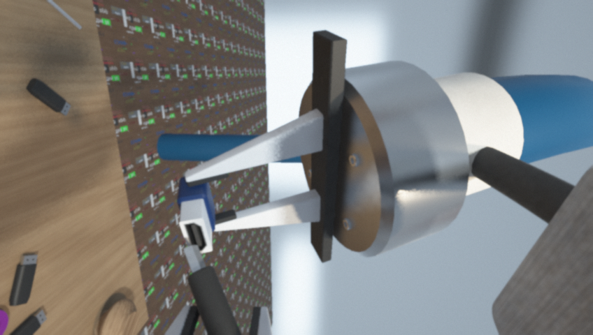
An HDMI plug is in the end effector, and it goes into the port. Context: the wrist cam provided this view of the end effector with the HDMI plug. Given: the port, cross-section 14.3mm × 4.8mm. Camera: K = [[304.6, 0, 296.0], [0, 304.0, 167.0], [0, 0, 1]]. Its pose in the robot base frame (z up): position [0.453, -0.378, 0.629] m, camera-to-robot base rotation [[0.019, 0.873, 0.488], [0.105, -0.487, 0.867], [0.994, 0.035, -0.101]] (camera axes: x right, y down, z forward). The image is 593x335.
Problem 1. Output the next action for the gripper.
Tilt the HDMI plug's back end 21.0° to the left and 19.5° toward the viewer, pivoting on its tip. Roll it 4.4° anticlockwise, as seen from its back end. Shift the HDMI plug 1.4 mm to the right and 3.9 mm toward the viewer. Then slide it straight in.

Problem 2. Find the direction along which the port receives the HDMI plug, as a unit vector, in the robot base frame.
[-0.12, 0.93, -0.33]

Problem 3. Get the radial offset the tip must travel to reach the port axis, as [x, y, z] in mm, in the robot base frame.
[-3.5, 0.3, 2.2]

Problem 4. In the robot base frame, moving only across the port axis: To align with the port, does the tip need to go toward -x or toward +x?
-x
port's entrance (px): (196, 237)
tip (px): (191, 252)
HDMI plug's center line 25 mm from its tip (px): (219, 322)
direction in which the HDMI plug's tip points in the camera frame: [-0.49, -0.77, 0.41]
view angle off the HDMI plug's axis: 70.5°
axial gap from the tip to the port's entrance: 3.3 mm
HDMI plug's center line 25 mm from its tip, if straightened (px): (188, 322)
